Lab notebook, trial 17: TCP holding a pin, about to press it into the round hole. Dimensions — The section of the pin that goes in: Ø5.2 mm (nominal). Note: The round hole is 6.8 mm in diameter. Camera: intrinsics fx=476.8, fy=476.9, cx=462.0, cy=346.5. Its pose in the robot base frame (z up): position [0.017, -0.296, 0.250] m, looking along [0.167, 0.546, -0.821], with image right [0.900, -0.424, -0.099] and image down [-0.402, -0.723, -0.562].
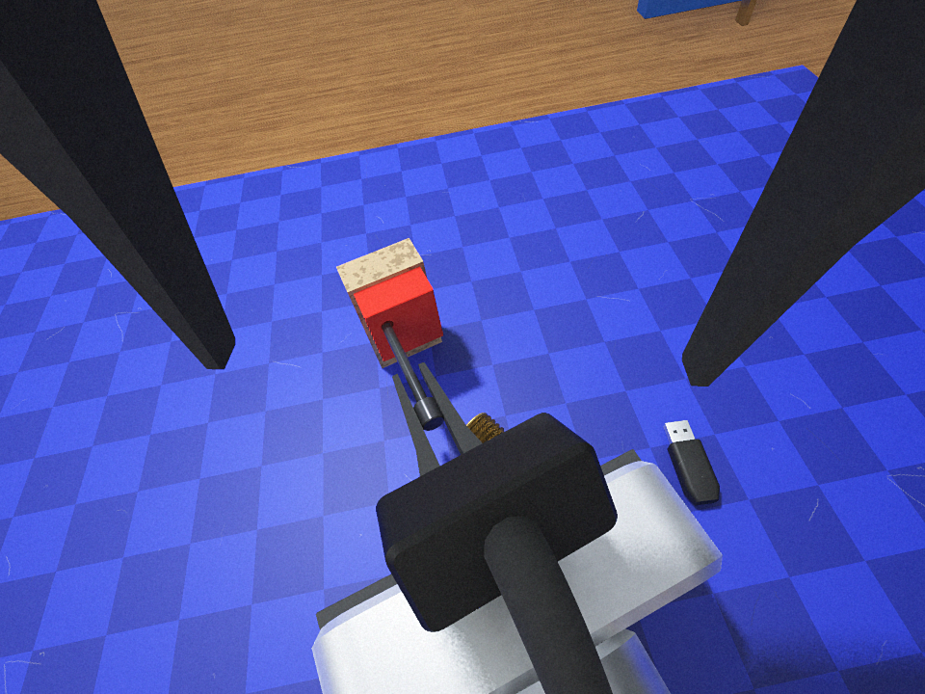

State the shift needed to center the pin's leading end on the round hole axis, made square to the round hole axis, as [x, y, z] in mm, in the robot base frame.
[0.6, 0.0, 0.3]
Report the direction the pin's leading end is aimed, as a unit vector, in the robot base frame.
[0.00, 1.00, 0.00]
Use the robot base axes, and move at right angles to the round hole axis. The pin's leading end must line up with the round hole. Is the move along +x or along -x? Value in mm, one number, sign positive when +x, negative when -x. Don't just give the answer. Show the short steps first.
Move right ≈ 0.6 mm, along [1.00, 0.00, 0.05]
Move farther from the camera ≈ -0.3 mm, along [0.05, 0.00, -1.00]
x: 0.6 × 1.0 + -0.3 × 0.05 = 0.6 mm
=> 0.6
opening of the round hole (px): (387, 325)
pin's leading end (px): (386, 326)
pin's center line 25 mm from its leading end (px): (404, 362)
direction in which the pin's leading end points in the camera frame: [-0.43, -0.72, 0.55]
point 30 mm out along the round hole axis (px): (408, 369)
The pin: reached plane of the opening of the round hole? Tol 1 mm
yes
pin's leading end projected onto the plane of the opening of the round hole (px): (386, 326)
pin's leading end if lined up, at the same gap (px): (387, 325)
